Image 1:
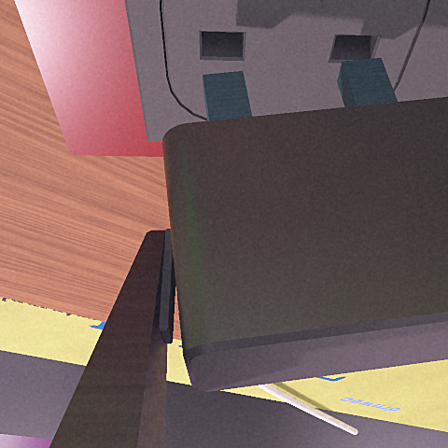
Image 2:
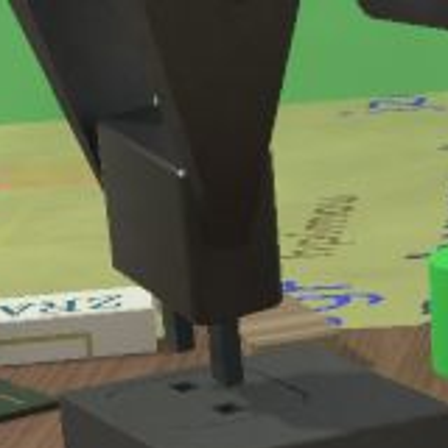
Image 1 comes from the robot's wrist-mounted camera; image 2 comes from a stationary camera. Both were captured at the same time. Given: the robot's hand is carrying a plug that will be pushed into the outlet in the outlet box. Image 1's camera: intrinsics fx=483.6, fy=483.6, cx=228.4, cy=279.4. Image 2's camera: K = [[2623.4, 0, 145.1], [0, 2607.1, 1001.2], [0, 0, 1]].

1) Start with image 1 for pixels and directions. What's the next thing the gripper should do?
Swing the plug's back end 7° to the left and 5° toward the viewer, pivoting on its leading end. Then push it straight in.
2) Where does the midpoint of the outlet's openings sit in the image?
(288, 47)
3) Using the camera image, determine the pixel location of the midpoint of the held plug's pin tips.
(290, 74)
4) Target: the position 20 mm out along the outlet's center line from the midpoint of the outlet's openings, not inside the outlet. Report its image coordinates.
(297, 135)
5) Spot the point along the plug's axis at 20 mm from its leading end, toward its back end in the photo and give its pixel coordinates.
(317, 175)
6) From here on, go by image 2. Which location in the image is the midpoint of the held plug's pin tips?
(203, 364)
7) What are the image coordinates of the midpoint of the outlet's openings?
(206, 397)
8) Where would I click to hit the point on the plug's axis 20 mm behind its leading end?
(194, 268)
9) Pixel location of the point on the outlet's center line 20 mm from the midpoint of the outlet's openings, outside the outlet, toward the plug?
(198, 297)
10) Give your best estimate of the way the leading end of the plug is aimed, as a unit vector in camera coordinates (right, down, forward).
[0.10, 0.80, 0.59]
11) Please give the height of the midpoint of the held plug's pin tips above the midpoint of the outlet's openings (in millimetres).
7
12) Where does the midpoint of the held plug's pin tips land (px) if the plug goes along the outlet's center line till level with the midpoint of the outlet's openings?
(206, 396)
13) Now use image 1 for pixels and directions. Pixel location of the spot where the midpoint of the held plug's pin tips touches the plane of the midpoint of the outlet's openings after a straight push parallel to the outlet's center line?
(288, 47)
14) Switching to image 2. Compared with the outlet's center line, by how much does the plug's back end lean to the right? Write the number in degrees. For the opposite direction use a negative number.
-1
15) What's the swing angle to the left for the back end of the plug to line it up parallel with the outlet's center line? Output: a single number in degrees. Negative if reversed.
-1
